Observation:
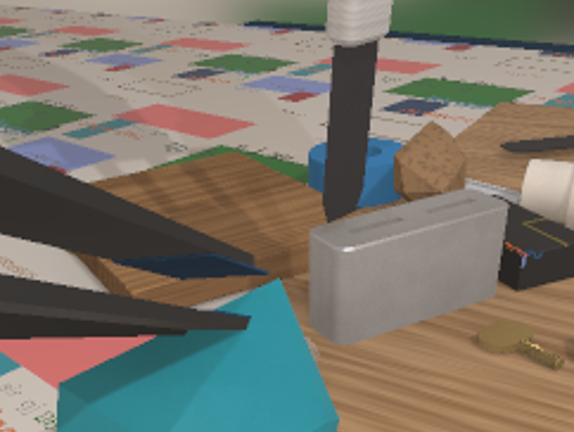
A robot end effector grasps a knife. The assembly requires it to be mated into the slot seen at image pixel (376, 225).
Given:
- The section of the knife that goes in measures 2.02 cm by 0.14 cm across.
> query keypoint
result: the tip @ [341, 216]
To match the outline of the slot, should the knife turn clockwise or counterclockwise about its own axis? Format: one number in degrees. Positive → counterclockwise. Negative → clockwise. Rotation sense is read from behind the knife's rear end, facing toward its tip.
-16
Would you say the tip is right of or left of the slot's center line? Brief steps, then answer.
Tip at [341, 216], slot at [376, 225]
Gap along the axis ≈ 5.9 mm
Pushed straight in, it lands at [341, 232]
Its miss has a component of 34.7 px left
Scale that way ≈ 2.79 px/mm
Offset = 34.7 / 2.79 = 12.4 mm
=> left
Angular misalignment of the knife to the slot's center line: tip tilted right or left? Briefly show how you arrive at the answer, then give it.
Tip at [341, 216]
50 mm back along its center line: [354, 70]
If it were straight, that would be at [344, 67]
The difference has a component of 9.8 px right
At about 3.2 px/mm, that's 9.8 / 3.2 = 3.1 mm
Its rear end leans asin(3.1 / 50) = 4° that way, so its tip points left
=> left
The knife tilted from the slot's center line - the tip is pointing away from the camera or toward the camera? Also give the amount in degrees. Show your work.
If it were straight, the knife would be seen about 69° from end-on
It's seen about 64° from end-on
Its rear end leans 69 - 64 = 5° toward the camera, so its tip points away from the camera
=> away, 5 degrees
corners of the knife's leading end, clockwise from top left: [327, 222], [353, 210], [355, 211], [328, 223]
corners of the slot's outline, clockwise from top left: [347, 230], [397, 217], [404, 220], [353, 233]
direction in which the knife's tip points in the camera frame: [0.01, 0.79, 0.61]
